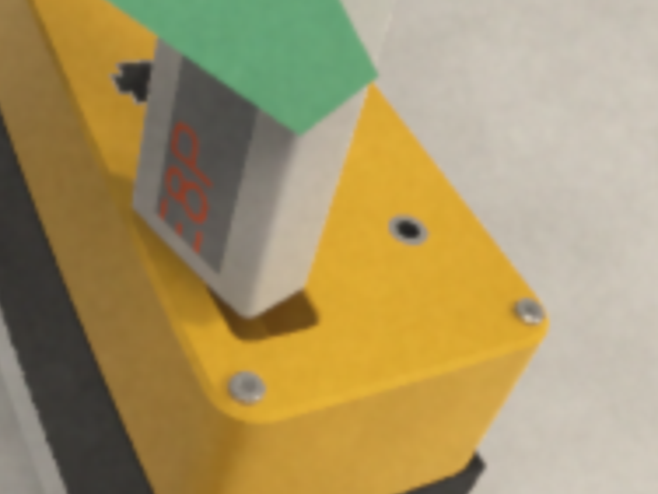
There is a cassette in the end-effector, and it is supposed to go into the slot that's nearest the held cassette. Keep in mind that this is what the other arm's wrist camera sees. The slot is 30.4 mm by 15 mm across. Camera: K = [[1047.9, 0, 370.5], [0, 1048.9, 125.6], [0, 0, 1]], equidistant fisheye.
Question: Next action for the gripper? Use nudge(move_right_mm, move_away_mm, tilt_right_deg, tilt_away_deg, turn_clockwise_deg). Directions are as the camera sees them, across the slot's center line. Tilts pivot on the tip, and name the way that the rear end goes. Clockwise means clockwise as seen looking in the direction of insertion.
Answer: nudge(4.7, 3.0, 1, 1, 18)
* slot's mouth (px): [242, 262]
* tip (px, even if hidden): [216, 247]
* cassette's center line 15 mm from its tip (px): [231, 179]
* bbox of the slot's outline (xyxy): [166, 192, 323, 343]
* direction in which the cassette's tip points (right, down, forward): [-0.25, 0.76, 0.61]
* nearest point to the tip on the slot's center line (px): [248, 242]
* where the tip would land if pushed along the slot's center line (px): [211, 267]
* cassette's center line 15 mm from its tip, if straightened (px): [233, 178]
